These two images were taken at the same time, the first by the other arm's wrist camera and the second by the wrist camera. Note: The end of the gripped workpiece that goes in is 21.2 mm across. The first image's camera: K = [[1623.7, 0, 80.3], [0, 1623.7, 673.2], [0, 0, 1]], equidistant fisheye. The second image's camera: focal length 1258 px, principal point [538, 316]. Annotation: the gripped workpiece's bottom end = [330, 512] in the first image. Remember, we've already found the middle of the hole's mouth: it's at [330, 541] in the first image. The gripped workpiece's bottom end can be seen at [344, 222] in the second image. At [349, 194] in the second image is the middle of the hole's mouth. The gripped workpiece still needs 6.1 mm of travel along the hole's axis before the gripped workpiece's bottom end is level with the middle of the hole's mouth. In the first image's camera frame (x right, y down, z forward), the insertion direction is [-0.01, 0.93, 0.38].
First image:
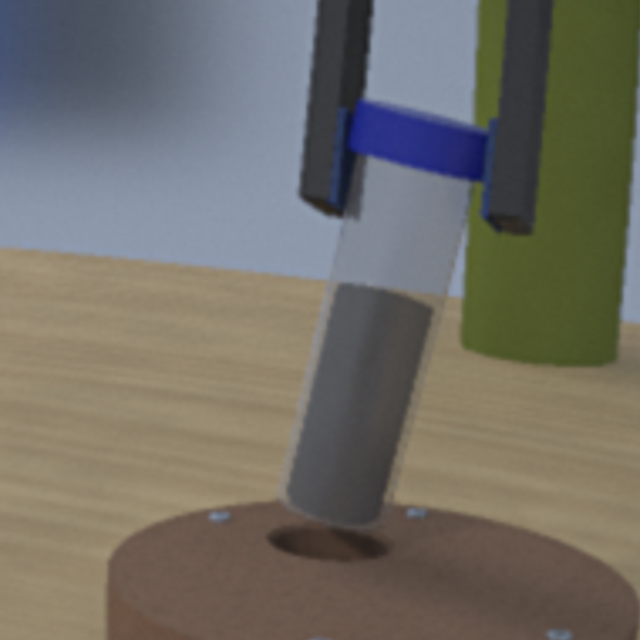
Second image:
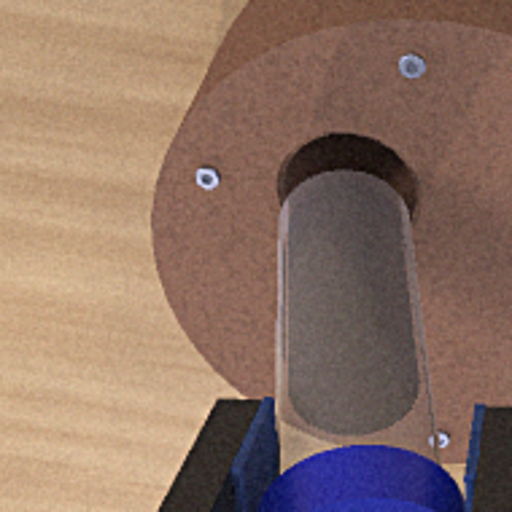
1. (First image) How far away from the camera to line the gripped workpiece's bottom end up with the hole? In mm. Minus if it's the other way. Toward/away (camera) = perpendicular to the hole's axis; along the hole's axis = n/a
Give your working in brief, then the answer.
The first image: tip at [330, 512], hole at [330, 541]
The second image: tip at [344, 222], hole at [349, 194]
Let g be the gap along the axis, d the offset away from the first image's camera, and s the offset to the right in the first image
s ≈ -0.4 mm
In the first image it looks 5.4 mm out along the axis: 0.95 g + 0.3 d = 5.4
In the second image it looks 4.7 mm out along the axis: 0.57 g - 0.71 d - 0.42 s = 4.7
Solving: g = 6.1 mm, d = -1.5 mm
Final answer: 1.5
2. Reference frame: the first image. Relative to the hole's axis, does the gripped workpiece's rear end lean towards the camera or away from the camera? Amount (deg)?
towards, 1°
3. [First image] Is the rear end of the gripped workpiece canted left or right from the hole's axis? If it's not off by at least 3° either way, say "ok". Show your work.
Tip at [330, 512]
50 mm back along its center line: [396, 254]
If it were straight, that would be at [345, 245]
The difference has a component of 50.4 px right
At about 5.61 px/mm, that's 50.4 / 5.61 = 9.0 mm
Its rear end leans asin(9.0 / 50) = 10° that way, so its tip points left
Final answer: right
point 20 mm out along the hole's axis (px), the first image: [337, 438]
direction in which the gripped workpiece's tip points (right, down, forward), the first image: [-0.19, 0.89, 0.42]
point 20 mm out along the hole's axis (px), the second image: [330, 265]
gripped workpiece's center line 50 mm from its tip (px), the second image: [356, 428]
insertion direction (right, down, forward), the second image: [0.03, -0.62, 0.78]
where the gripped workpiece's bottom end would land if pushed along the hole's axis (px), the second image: [350, 202]
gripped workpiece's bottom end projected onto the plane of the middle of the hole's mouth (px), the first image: [328, 543]
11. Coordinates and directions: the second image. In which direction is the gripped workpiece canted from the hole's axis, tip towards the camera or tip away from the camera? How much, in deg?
away, 4°
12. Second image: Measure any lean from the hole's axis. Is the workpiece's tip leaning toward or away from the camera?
It's leaning away from the camera.
